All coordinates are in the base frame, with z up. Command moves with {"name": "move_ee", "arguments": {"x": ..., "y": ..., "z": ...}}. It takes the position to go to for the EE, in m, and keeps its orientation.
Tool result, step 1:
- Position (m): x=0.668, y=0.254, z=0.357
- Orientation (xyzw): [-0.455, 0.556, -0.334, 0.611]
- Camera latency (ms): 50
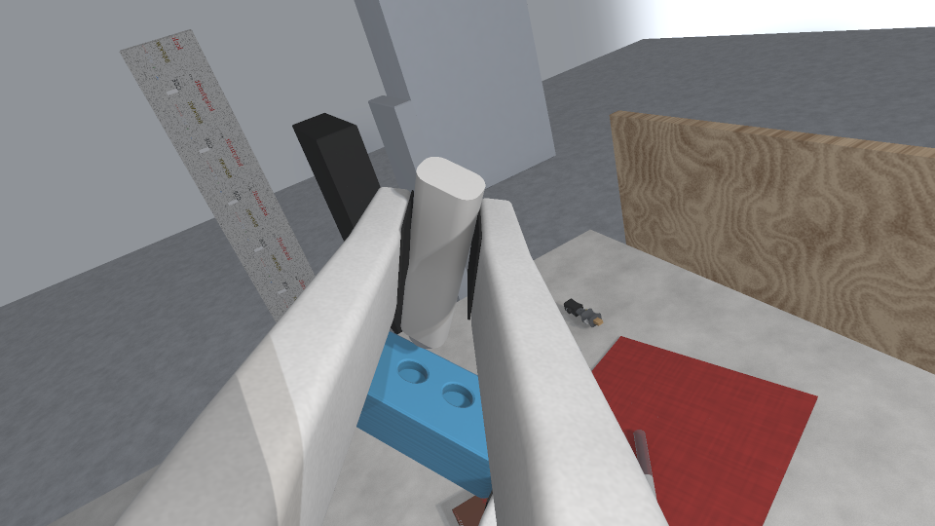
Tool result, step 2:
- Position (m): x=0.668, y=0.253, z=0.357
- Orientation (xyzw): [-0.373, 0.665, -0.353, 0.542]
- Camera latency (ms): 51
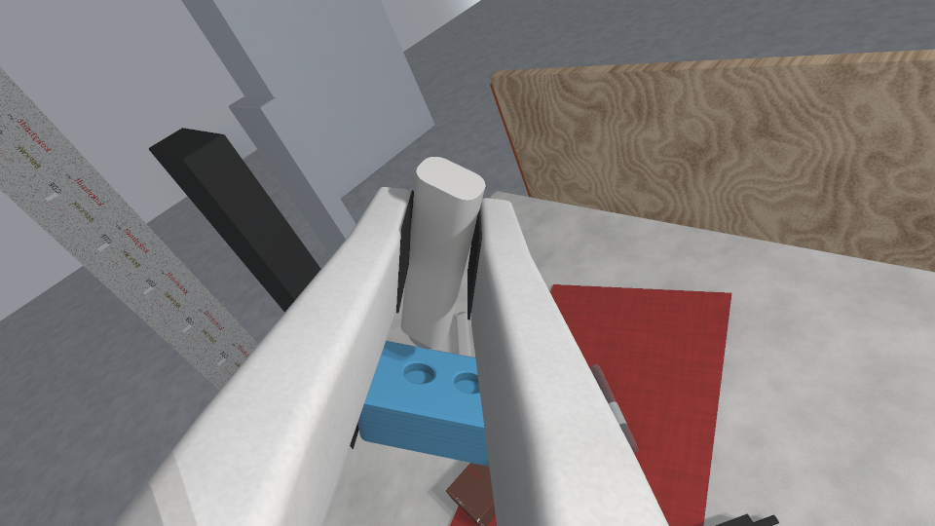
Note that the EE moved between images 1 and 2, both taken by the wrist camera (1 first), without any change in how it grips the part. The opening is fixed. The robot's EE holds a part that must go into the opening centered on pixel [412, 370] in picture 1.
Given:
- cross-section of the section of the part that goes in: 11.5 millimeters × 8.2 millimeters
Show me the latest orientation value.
[-0.373, 0.665, -0.353, 0.542]
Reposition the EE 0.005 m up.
{"name": "move_ee", "arguments": {"x": 0.668, "y": 0.253, "z": 0.362}}
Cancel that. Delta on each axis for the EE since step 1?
x=0.000, y=-0.001, z=0.000
